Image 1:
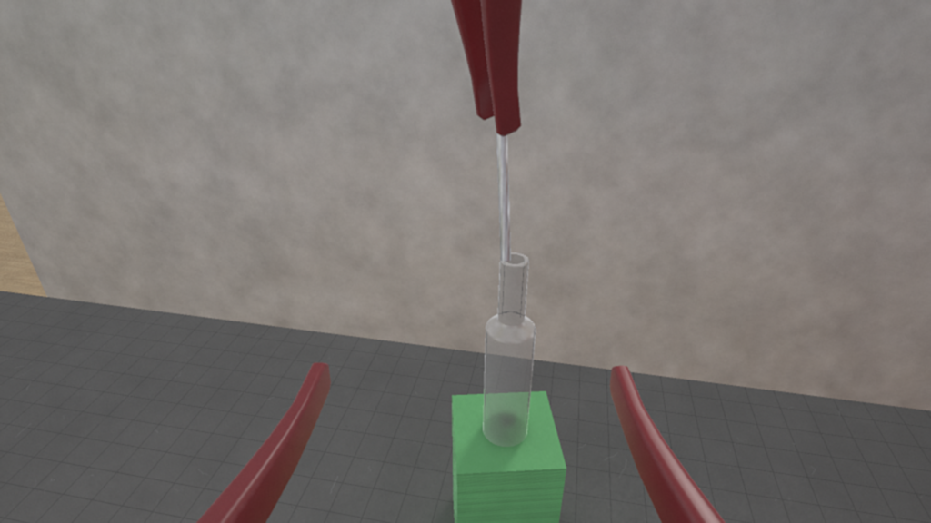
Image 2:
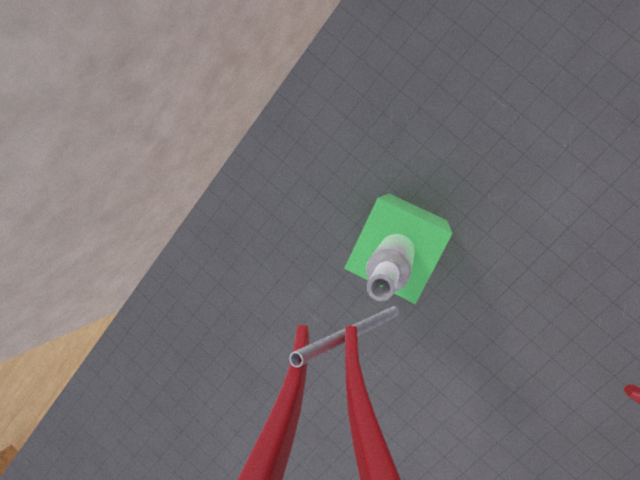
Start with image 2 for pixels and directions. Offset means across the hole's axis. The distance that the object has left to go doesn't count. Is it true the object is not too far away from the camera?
No

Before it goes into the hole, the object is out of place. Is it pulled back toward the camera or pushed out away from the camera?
Pushed out

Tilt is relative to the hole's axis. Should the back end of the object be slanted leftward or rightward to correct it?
It should be slanted rightward.

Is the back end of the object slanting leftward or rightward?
It slants leftward.

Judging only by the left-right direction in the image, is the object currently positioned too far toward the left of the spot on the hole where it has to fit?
No
